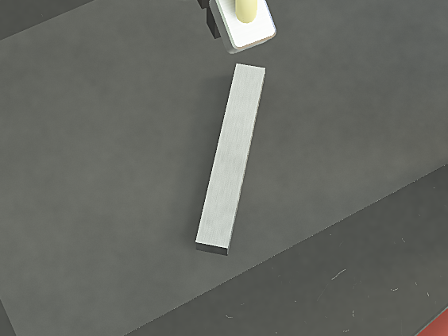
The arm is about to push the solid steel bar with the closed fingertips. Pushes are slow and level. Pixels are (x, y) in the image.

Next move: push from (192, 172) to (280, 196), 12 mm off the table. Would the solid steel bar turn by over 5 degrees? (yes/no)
yes
